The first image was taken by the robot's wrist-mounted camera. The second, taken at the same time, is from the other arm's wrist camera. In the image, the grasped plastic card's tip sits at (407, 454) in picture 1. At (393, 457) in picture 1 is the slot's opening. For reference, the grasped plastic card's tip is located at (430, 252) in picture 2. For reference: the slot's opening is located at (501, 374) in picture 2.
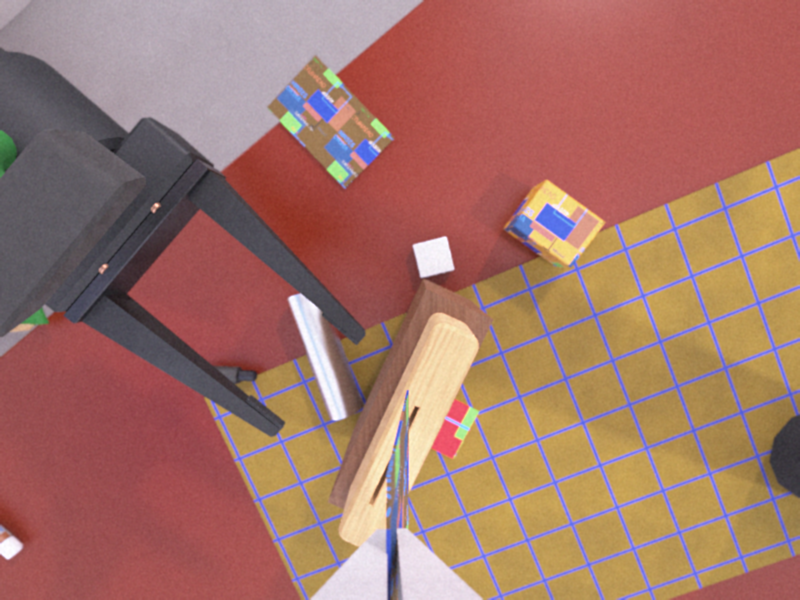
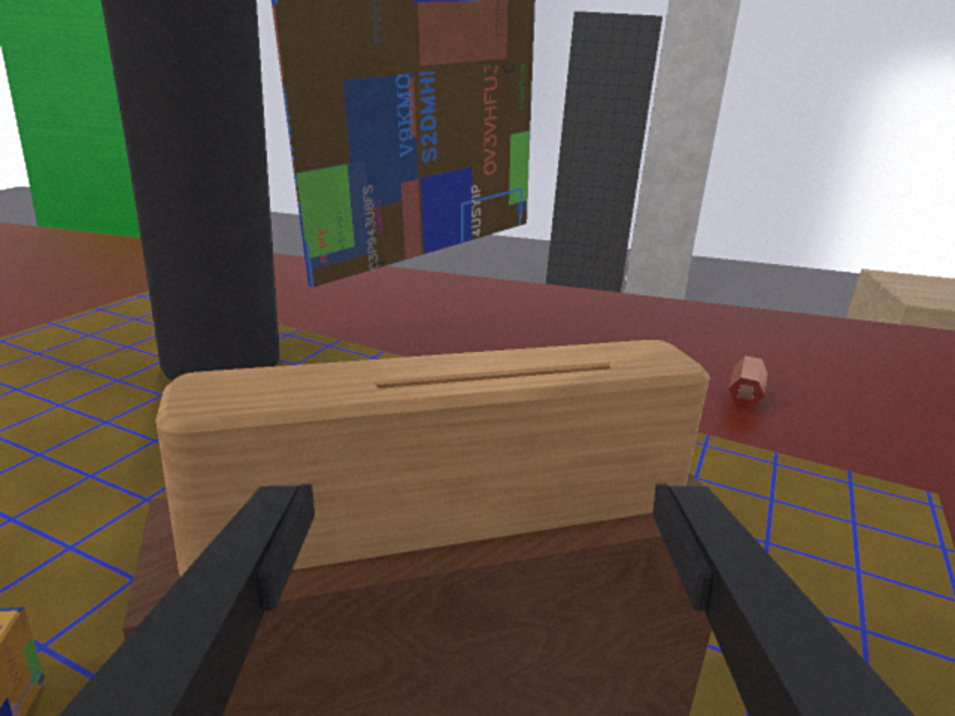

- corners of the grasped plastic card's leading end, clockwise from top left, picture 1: (406, 393), (408, 393), (408, 515), (406, 515)
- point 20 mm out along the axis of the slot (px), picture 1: (391, 478)
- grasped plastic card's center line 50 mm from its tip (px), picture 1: (399, 515)
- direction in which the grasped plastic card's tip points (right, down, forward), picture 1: [0.07, 0.00, 1.00]
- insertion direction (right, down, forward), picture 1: [0.04, -0.11, 0.99]
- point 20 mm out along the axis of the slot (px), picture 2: (508, 289)
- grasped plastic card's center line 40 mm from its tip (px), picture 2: (422, 31)
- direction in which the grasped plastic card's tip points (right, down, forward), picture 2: [0.00, 0.88, 0.48]
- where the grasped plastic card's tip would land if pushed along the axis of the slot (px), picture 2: (426, 379)
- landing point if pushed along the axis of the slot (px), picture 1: (408, 426)
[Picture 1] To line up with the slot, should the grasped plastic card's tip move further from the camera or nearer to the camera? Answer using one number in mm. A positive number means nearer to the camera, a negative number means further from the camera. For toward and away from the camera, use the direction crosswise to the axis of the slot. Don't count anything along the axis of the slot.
-15.9
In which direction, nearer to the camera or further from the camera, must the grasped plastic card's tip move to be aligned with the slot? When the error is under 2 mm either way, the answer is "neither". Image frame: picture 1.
further
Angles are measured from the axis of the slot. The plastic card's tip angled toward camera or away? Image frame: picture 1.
away
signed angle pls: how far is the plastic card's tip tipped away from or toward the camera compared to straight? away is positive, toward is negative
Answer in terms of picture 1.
+6°
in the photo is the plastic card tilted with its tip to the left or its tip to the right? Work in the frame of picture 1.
right
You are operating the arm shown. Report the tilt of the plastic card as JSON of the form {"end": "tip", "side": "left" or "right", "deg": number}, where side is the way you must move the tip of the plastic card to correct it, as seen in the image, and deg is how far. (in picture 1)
{"end": "tip", "side": "left", "deg": 2}
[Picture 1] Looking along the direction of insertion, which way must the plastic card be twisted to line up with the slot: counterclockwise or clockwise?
clockwise
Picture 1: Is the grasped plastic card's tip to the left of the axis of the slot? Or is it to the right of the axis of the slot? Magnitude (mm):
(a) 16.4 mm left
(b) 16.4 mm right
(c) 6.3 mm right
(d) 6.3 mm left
c
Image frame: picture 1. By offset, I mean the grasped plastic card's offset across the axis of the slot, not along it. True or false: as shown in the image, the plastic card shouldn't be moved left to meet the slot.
False
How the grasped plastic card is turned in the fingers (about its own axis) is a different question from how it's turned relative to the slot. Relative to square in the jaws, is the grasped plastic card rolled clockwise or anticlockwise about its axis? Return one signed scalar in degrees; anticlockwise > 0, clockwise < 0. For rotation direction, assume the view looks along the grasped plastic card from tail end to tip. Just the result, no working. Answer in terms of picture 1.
0
